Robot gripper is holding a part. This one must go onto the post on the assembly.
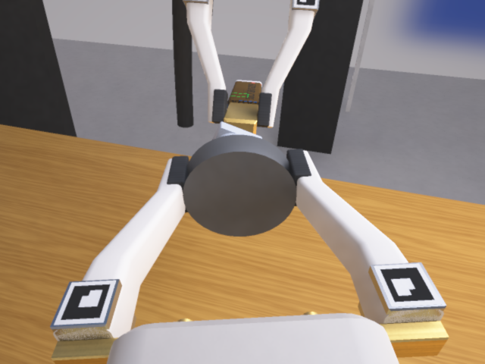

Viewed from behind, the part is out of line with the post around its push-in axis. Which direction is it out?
Clockwise

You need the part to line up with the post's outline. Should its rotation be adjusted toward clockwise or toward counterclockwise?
It should be adjusted toward counterclockwise.

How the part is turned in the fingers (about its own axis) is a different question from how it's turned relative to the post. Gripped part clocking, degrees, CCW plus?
-27°

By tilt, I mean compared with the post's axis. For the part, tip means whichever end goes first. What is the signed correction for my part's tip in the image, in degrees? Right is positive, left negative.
8°

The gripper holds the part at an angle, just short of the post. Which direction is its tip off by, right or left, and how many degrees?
Left, 8 degrees

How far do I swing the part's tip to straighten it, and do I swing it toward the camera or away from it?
9°, away from the camera

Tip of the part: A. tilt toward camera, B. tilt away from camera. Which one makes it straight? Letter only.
B
